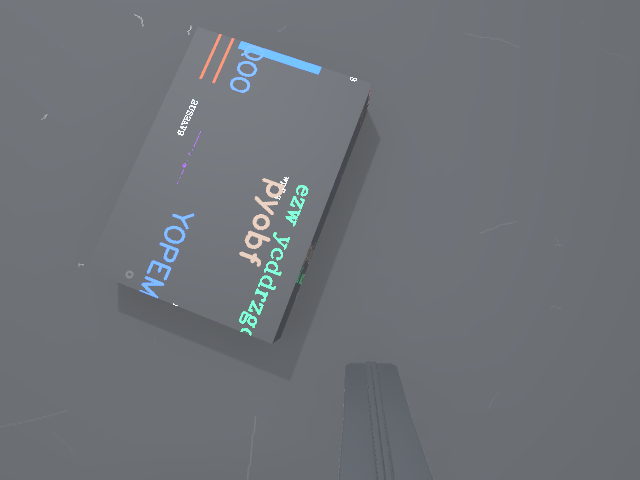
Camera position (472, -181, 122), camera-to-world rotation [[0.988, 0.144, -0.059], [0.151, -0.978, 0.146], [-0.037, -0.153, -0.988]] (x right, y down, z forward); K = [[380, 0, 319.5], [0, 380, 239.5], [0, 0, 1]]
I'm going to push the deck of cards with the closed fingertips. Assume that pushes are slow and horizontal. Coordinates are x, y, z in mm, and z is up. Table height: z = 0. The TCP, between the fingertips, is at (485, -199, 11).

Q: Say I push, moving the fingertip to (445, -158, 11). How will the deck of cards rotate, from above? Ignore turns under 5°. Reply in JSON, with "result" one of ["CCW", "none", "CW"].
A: {"result": "CW"}
